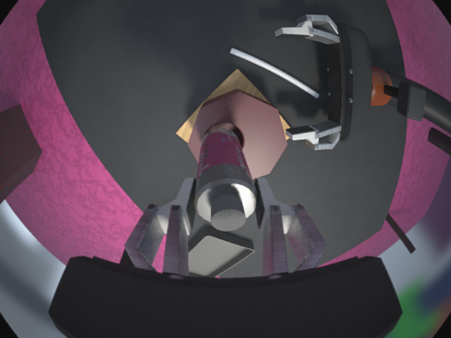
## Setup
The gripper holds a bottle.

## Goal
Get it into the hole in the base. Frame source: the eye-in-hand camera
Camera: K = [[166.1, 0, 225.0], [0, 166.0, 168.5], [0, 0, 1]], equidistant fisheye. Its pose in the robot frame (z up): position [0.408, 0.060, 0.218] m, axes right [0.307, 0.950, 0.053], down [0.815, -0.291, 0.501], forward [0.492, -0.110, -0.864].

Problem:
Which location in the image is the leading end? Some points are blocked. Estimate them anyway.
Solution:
x=220, y=145

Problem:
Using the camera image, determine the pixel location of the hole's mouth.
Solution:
x=223, y=141

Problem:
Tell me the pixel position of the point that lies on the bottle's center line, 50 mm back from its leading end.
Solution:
x=222, y=170

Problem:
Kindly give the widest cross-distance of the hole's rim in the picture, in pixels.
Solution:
39 px

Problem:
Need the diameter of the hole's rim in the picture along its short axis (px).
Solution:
35 px

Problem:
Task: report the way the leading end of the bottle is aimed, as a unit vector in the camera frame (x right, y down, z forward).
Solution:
[-0.07, -0.55, 0.83]

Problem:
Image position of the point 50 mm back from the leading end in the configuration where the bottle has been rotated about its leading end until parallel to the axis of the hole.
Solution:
x=218, y=170

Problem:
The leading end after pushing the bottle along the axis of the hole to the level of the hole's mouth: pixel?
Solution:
x=220, y=143

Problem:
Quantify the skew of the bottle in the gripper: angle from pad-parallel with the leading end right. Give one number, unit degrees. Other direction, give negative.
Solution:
-4

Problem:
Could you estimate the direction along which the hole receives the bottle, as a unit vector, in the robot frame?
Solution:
[-0.04, 0.07, -1.00]

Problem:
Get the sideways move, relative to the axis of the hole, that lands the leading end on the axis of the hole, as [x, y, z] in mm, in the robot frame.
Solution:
[-0.5, 4.3, 0.3]

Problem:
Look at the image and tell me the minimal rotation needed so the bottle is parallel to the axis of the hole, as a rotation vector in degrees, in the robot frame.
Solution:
[4, -1, 0]

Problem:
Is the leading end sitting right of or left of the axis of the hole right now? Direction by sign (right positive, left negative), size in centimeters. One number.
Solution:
-0.4

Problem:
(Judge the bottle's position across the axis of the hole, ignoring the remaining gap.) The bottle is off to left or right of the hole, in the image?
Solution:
Left

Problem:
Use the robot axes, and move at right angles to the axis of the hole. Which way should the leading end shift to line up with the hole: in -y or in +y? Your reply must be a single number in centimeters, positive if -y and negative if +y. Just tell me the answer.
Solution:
-0.4

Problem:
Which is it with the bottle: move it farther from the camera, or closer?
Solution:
Move it closer to the camera, 2 mm.
